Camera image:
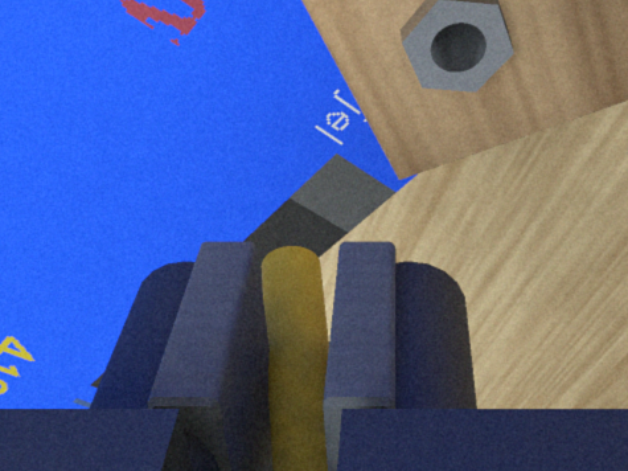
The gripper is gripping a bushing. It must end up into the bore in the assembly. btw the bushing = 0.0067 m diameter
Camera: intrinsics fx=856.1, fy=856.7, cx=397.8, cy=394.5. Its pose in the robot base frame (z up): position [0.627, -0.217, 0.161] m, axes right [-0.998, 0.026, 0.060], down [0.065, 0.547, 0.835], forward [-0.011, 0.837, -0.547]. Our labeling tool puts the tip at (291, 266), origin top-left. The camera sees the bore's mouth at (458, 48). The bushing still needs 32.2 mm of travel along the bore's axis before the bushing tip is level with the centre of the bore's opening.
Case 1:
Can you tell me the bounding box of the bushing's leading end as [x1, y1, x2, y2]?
[261, 246, 320, 285]
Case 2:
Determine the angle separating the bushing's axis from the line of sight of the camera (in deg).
48°
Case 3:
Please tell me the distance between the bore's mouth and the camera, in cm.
12.1 cm
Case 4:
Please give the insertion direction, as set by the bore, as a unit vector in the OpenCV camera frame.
[-0.06, -0.83, 0.55]
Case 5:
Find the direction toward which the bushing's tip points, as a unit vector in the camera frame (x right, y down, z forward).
[-0.13, -0.83, 0.54]
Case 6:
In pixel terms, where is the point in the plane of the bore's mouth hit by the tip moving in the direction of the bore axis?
(293, 86)
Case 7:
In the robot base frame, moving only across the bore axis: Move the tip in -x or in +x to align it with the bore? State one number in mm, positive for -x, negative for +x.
+22.1
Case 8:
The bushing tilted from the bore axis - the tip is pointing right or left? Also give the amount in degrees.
Left, 4°
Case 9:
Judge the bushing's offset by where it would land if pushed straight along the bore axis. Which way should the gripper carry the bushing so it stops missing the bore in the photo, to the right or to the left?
It should carry it to the right.
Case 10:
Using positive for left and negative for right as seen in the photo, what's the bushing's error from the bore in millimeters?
+22.2 mm
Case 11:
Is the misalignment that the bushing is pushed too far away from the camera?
Yes
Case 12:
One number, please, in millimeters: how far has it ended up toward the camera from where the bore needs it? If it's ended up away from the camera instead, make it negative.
-4.0 mm
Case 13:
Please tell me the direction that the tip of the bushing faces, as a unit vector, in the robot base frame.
[0.07, 0.00, -1.00]
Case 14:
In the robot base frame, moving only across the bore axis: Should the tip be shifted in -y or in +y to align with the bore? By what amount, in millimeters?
-y, 4.2 mm
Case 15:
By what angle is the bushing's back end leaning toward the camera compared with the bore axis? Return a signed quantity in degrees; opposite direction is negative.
0
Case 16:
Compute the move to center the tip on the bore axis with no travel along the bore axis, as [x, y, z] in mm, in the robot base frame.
[-22.1, -4.2, 0.0]
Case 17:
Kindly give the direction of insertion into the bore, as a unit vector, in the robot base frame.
[0.00, 0.00, -1.00]
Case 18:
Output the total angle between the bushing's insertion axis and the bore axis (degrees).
4°
